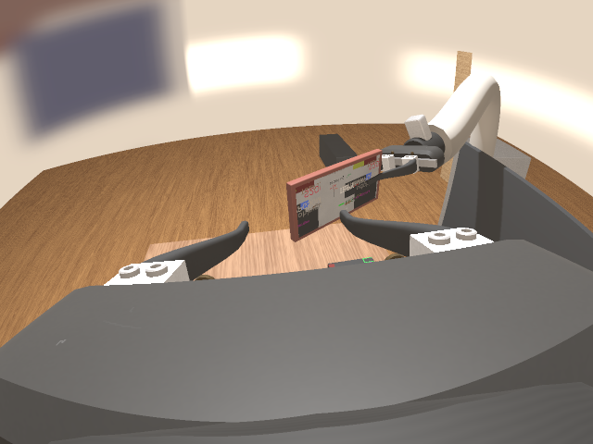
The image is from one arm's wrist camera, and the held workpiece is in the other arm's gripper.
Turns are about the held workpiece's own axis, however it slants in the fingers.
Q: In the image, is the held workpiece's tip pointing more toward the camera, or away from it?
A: Toward
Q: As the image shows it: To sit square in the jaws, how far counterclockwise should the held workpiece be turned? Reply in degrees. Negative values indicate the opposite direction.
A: 16
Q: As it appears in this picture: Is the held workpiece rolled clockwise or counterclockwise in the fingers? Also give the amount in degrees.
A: Clockwise, 16°
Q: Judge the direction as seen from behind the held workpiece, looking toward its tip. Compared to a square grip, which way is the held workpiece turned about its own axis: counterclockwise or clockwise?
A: Counterclockwise
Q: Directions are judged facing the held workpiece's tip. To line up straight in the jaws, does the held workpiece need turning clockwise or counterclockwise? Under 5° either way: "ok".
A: Counterclockwise
